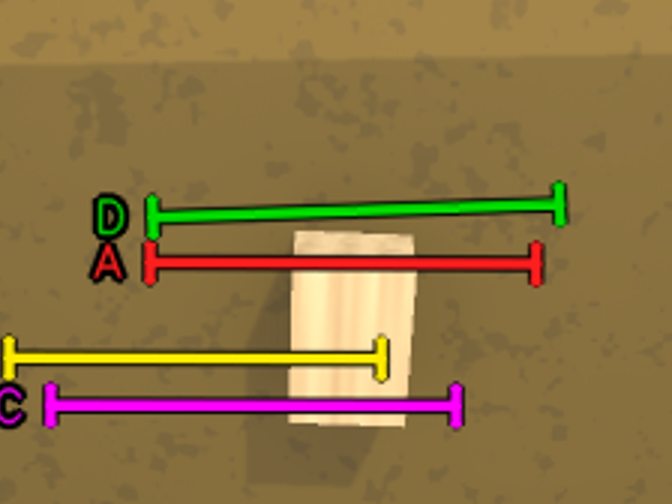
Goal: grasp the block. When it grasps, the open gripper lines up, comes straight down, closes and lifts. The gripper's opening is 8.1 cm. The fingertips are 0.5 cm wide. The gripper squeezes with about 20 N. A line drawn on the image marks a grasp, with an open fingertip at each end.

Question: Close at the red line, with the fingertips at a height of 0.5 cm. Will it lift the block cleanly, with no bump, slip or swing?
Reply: Yes.
